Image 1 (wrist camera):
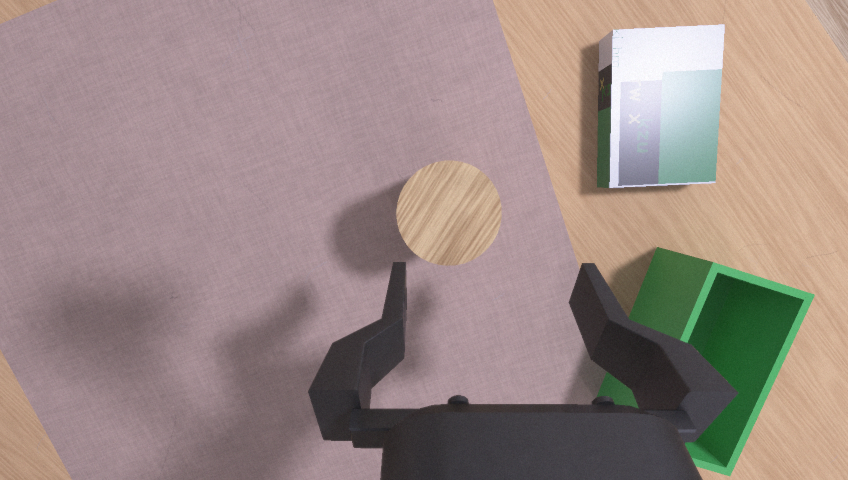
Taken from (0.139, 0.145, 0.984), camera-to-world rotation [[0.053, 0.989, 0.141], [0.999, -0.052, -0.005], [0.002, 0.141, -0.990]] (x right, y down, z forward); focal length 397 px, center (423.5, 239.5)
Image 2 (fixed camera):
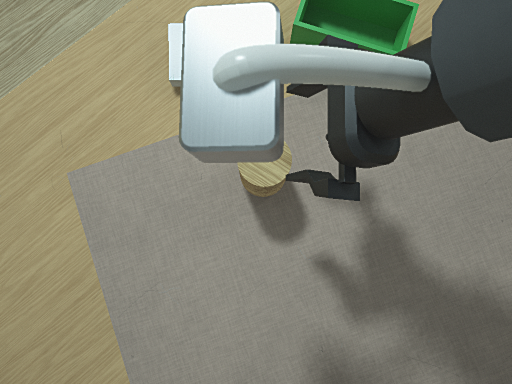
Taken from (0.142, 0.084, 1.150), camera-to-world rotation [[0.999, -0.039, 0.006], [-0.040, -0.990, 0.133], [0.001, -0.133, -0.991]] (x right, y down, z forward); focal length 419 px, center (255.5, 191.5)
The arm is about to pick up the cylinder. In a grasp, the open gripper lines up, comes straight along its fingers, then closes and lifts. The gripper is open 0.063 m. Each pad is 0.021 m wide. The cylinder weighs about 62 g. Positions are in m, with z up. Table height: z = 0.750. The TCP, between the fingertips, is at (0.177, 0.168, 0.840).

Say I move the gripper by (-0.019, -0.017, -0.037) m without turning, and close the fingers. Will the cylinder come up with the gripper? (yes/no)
yes

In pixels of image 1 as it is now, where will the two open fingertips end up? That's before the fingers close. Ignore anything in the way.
(371, 224) and (508, 225)
